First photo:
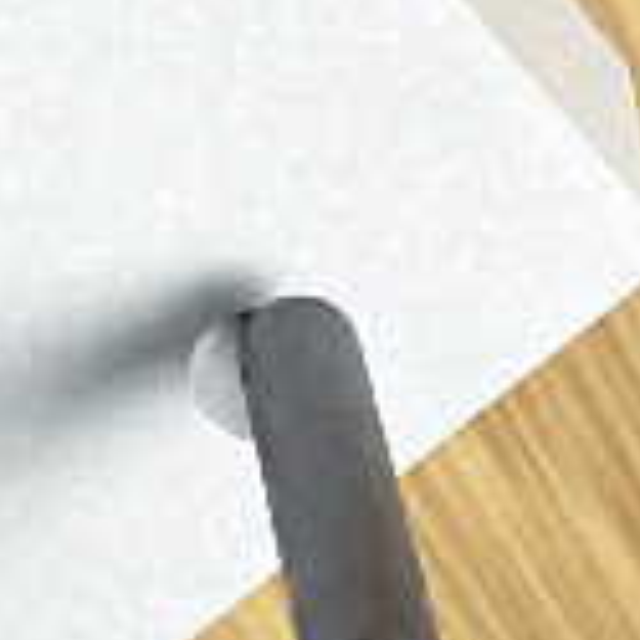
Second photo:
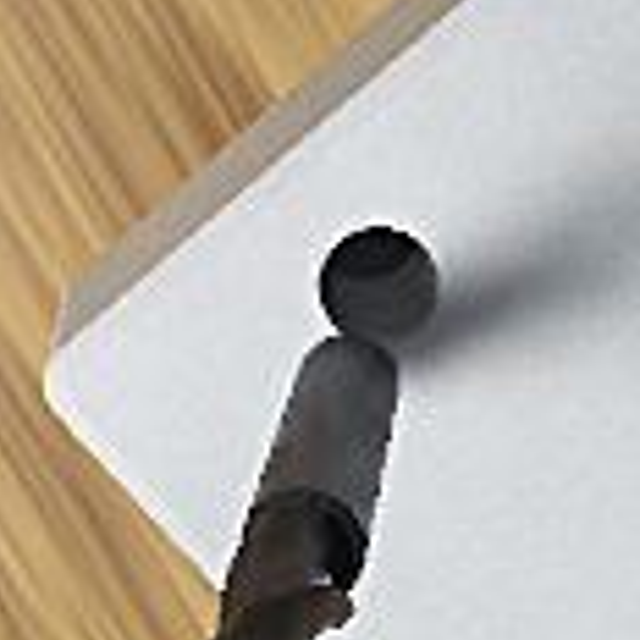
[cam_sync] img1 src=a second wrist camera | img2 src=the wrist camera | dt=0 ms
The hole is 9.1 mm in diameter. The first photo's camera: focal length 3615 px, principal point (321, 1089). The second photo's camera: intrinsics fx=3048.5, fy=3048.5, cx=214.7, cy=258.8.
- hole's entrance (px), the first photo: (259, 376)
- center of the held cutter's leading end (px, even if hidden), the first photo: (298, 347)
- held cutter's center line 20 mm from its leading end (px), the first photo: (334, 502)
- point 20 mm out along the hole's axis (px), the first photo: (254, 525)
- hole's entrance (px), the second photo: (378, 286)
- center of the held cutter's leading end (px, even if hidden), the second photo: (348, 382)
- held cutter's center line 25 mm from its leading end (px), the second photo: (323, 474)
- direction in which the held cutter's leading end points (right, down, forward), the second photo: [0.11, -0.20, 0.97]
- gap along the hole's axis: 7.5 mm
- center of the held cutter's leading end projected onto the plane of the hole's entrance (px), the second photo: (344, 357)
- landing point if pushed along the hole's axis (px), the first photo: (298, 295)
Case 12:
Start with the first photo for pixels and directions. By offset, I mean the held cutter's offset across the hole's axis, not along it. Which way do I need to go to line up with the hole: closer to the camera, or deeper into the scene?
Deeper into the scene.
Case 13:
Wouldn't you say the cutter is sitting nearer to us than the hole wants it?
Yes
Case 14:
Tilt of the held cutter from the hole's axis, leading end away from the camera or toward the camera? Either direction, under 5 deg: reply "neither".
neither
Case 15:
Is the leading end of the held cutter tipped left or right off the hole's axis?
left
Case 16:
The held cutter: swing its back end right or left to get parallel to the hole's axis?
left
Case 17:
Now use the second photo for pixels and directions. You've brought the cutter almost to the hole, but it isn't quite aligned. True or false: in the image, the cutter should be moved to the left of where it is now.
False
